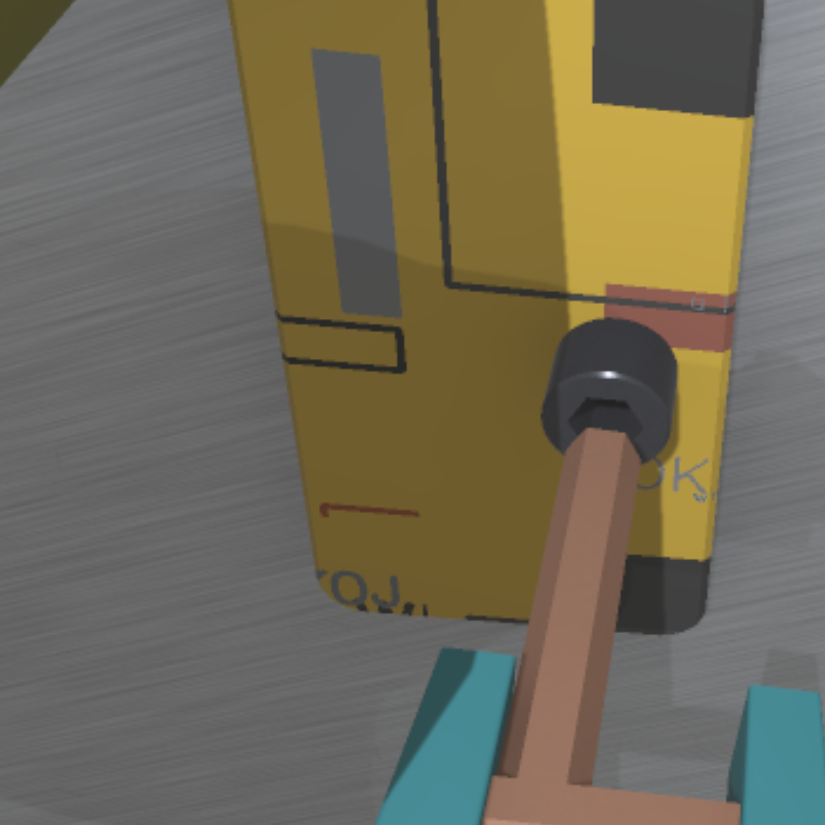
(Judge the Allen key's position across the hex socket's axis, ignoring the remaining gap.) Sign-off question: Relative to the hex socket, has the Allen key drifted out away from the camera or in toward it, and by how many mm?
In toward the camera, 4.4 mm
